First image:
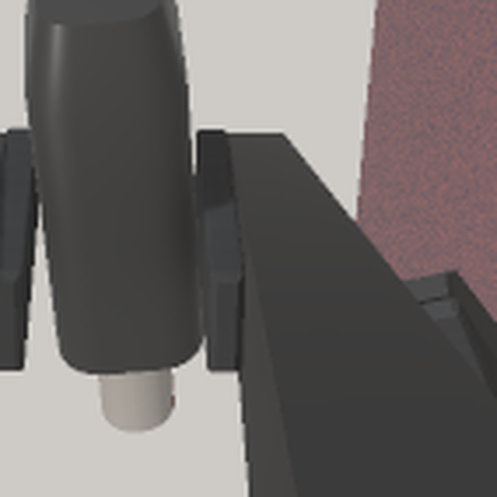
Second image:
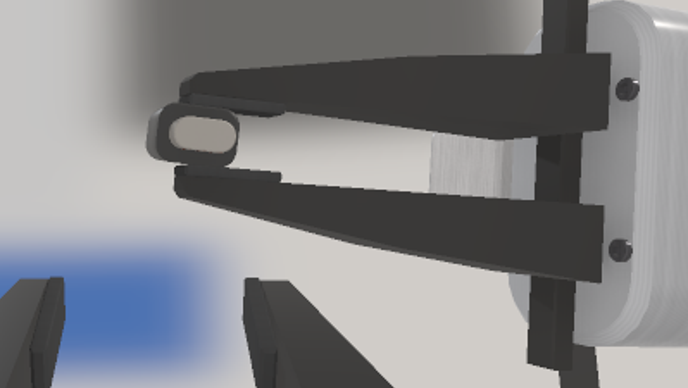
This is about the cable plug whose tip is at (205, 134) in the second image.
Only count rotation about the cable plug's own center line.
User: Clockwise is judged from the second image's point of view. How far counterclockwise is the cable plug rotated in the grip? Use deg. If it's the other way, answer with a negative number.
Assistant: -3.0
